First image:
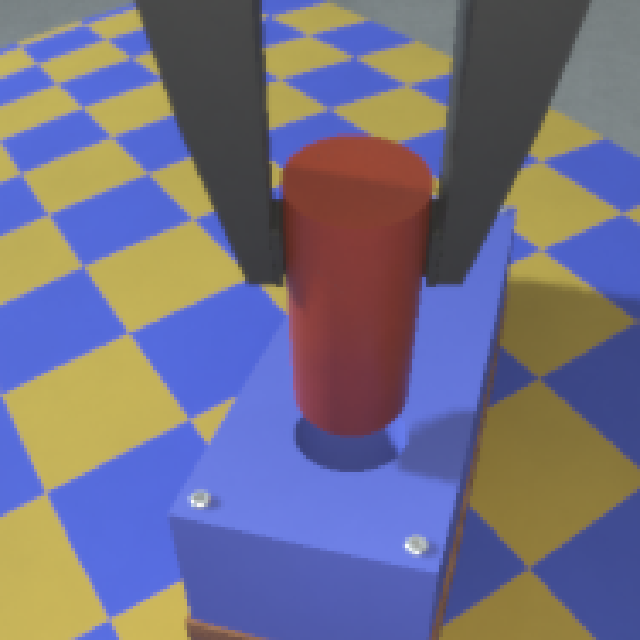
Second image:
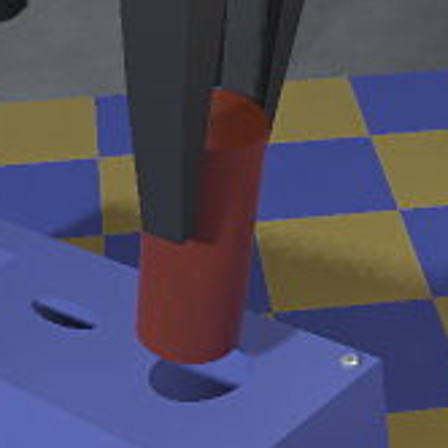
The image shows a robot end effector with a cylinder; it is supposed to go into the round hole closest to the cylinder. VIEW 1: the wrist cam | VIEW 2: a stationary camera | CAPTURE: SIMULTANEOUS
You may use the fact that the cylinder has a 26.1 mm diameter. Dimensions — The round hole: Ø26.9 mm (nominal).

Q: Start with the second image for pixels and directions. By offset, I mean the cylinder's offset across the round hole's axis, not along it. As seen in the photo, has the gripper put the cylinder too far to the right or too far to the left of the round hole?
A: It has put it too far to the left.
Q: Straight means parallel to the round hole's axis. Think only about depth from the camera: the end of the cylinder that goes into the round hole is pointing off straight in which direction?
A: Away from the camera
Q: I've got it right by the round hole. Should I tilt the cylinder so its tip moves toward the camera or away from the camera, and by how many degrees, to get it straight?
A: Tip toward the camera, 9°
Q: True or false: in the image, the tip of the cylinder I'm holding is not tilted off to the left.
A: False
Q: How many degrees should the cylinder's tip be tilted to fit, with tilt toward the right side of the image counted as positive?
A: 13°
